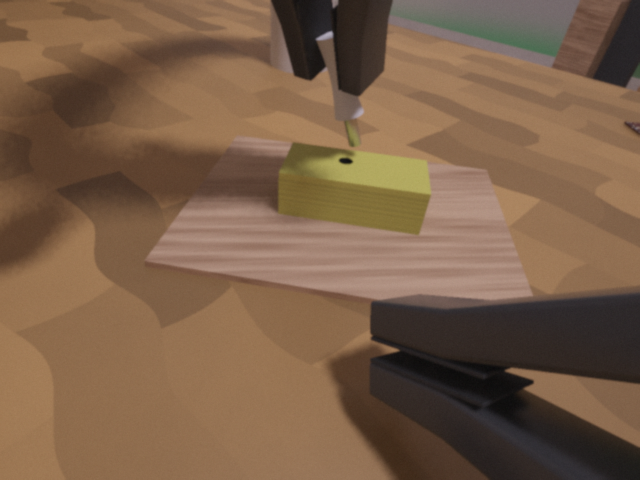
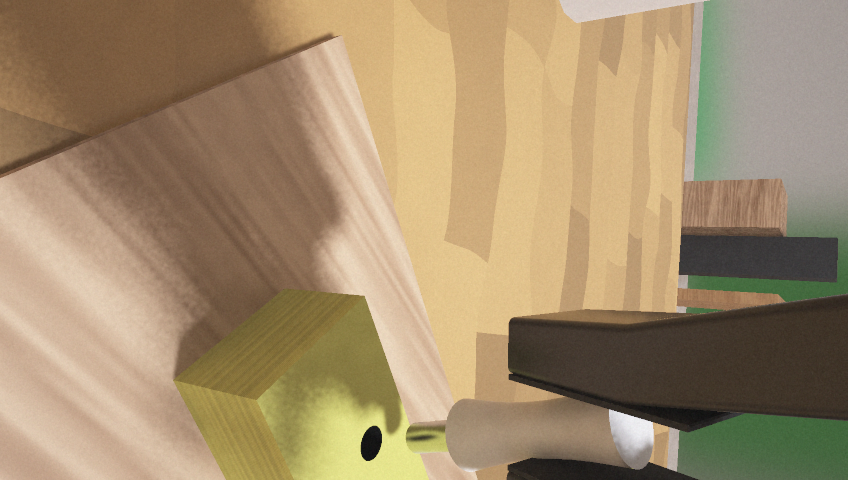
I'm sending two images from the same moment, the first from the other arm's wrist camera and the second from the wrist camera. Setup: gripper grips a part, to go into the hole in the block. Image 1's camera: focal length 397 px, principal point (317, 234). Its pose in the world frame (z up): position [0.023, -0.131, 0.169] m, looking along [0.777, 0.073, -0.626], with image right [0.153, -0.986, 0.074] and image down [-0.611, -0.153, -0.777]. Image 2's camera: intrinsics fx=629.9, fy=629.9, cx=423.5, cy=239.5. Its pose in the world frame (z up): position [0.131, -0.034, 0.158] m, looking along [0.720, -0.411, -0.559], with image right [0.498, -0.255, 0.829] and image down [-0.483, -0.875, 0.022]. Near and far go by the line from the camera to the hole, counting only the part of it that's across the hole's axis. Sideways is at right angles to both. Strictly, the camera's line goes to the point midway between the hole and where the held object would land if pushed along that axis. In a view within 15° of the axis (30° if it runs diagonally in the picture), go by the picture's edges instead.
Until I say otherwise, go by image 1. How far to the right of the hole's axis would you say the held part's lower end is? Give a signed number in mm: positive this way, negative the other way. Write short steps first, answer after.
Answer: Tip at (355, 144), hole at (345, 160)
Gap along the axis ≈ 6.3 mm
Pushed straight in, it lands at (353, 155)
Its miss has a component of 7.0 px to the right
Scale that way ≈ 1.98 px/mm
Offset = 7.0 / 1.98 = 3.5 mm
=> 3.5
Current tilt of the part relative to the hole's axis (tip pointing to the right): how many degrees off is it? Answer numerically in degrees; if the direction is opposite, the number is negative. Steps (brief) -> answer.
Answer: Tip at (355, 144)
50 mm back along its center line: (332, 38)
If it were straight, that would be at (371, 35)
The difference has a component of 37.6 px to the left
At about 2.35 px/mm, that's 37.6 / 2.35 = 16.0 mm
Its rear end leans asin(16.0 / 50) = 19° that way, so its tip points to the right
=> 19
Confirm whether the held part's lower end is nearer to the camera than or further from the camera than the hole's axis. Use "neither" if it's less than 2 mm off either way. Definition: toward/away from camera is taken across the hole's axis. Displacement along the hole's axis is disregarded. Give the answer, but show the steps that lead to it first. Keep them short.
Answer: Image 1: tip at (355, 144), hole at (345, 160)
Image 2: tip at (415, 438), hole at (371, 443)
Let g be the gap along the axis, d the offset away from image 1's camera, and s the offset to the right in image 1
s ≈ 3.5 mm
In image 1 it looks 8.7 mm out along the axis: 0.88 g + 0.47 d = 8.7
In image 2 it looks -3.3 mm across the axis (down is positive): -0.8 d + 0.59 s = -3.3
Solving: g = 6.3 mm, d = 6.7 mm
=> Further
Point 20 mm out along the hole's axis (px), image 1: (351, 122)
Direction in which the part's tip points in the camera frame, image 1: [0.25, 0.78, 0.58]
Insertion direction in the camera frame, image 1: [-0.07, 0.78, 0.63]
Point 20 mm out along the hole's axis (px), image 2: (451, 463)
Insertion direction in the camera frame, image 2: [-0.83, -0.02, 0.56]
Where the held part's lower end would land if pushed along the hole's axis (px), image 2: (392, 432)
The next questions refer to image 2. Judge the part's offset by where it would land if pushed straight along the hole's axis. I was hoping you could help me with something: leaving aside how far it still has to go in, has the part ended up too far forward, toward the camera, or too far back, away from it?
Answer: back
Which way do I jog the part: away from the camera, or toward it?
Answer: toward
